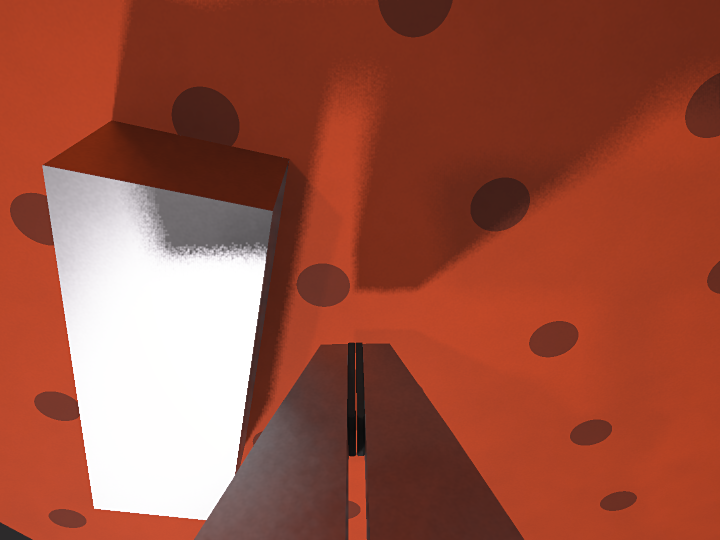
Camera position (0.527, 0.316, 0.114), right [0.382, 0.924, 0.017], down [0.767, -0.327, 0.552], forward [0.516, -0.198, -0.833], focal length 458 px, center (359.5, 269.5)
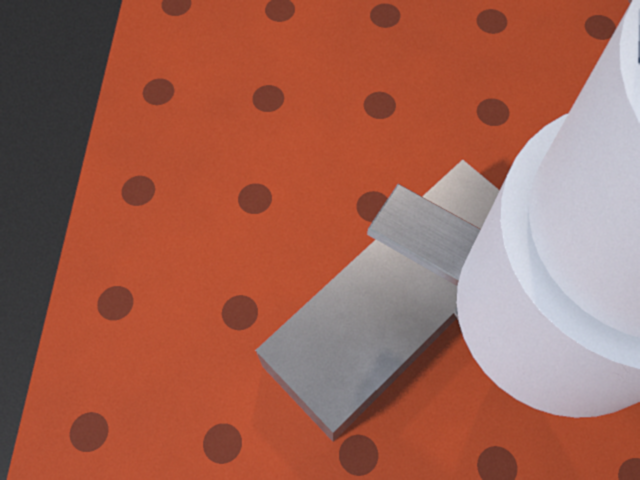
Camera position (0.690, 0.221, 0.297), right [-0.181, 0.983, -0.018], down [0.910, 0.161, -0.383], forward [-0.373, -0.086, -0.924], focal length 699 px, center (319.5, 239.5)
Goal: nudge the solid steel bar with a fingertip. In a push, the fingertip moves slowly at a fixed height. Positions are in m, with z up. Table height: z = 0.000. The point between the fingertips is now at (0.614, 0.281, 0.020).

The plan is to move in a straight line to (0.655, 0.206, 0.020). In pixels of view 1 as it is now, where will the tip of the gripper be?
(208, 496)

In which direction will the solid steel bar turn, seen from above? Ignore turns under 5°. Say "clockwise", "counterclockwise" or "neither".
clockwise

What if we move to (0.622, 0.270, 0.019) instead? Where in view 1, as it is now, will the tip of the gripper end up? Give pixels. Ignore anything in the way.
(334, 387)

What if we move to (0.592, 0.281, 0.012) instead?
(324, 289)
